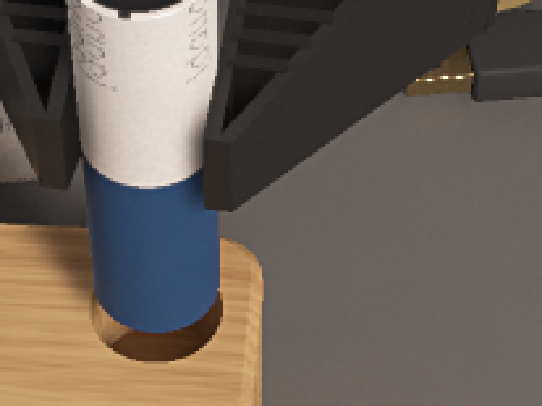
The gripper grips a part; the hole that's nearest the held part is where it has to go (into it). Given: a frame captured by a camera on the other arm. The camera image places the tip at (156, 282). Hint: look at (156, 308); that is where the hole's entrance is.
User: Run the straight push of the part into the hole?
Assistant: Yes. It's lined up and straight, so slide it straight in.
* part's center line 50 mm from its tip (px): (144, 48)
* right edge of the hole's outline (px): (222, 304)
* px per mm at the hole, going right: 6.8
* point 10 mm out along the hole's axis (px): (153, 267)
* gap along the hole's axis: 6.2 mm
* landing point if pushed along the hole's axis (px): (158, 307)
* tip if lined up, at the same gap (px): (154, 283)
